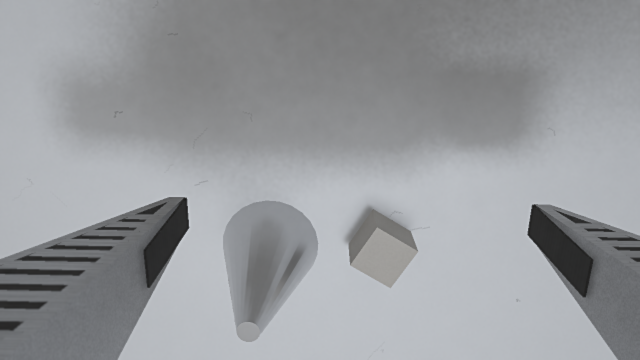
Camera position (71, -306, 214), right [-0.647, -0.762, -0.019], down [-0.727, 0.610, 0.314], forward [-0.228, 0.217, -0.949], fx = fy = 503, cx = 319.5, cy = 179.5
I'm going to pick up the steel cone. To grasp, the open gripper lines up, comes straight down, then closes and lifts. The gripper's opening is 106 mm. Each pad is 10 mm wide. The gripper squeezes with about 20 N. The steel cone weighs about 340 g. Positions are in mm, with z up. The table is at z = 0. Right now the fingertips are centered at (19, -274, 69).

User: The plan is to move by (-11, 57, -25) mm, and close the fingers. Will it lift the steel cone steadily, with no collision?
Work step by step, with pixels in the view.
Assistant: Open fingertips: (121, 296) and (394, 302)
Their height above the table: 44 mm
Way in: clear.
The fingers overlap it by 24 mm from their tips.
Width at the pads: 20 mm
Once gripped, the pads press on it about 15° from head-on.
Weight: about 340 g
Center of mass: (265, 266), 2 mm horizontally from the middle of where it's gripped
The pads can hold that.
Answer: Yes.

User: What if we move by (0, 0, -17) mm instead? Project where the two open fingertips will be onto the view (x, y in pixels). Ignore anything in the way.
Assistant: (201, 195) and (511, 201)

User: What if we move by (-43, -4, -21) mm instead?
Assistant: (294, 268) and (583, 274)

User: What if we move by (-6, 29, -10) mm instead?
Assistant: (149, 264) and (456, 270)
